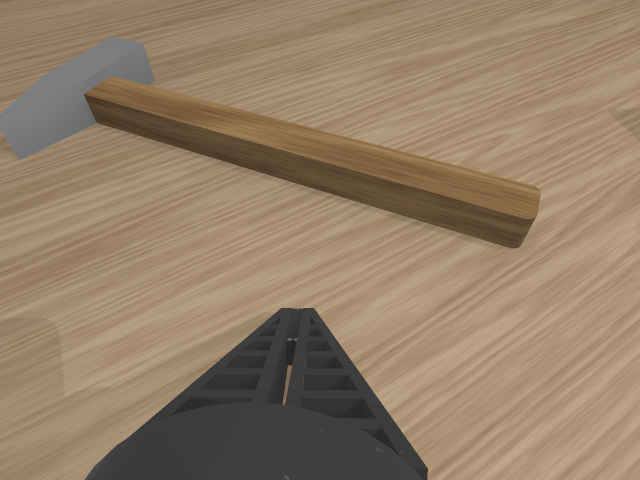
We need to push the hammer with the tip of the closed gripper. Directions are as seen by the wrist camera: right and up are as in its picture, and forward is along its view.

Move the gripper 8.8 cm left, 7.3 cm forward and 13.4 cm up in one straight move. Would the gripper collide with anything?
No.
